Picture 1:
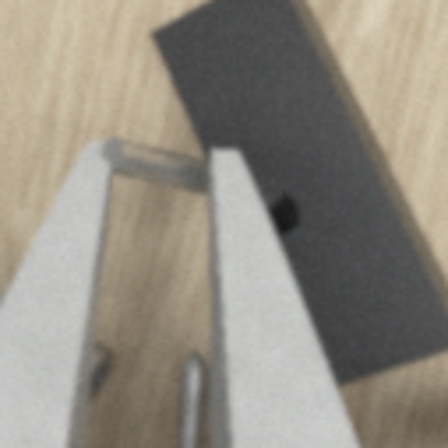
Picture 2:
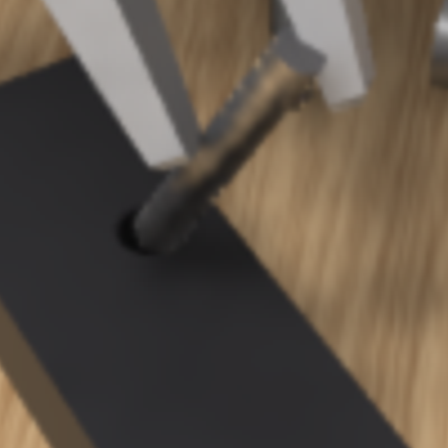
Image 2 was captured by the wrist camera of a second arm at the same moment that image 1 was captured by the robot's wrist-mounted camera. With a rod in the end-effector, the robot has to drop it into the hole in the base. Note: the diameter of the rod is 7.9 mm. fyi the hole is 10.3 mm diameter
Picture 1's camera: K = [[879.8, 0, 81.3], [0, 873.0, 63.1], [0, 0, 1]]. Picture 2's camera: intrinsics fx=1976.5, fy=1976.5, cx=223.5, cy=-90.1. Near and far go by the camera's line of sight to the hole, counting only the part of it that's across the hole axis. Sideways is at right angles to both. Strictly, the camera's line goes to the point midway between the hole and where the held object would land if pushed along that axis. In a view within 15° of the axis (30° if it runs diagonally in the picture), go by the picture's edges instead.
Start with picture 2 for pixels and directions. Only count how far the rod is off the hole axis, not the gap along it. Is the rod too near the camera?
Yes

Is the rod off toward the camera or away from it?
toward

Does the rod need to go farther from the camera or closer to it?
Farther from the camera, by 5 mm.

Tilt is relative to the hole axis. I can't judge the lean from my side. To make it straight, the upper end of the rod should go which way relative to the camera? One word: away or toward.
away

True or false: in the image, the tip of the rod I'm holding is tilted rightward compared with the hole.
False

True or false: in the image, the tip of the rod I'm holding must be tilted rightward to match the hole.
True
